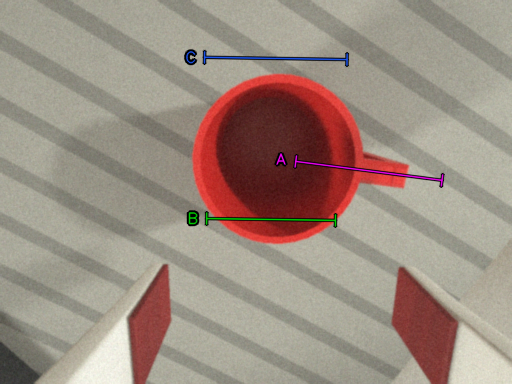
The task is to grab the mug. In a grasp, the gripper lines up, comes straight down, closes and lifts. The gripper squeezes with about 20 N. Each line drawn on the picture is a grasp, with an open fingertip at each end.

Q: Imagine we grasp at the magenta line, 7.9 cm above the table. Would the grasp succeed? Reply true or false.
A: true
